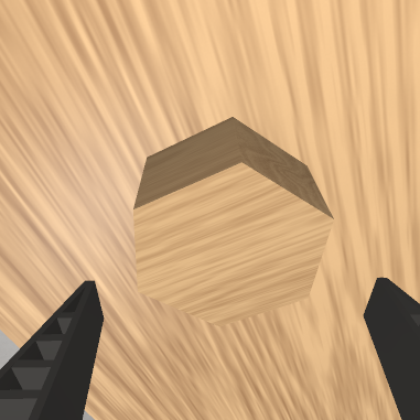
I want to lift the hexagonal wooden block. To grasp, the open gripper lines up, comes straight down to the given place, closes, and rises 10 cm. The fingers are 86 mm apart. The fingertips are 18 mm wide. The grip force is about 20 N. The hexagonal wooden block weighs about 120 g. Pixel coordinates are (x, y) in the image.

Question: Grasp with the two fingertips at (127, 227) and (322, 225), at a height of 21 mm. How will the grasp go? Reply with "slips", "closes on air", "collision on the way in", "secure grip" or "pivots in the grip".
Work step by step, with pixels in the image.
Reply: Way in: clear.
The fingers overlap it by 21 mm from their tips.
Width at the pads: 74 mm
Once gripped, the pads press on it head-on.
Weight: about 120 g
Center of mass: (225, 226), 1 mm horizontally from the middle of where it's gripped
The pads can hold that.
Answer: secure grip
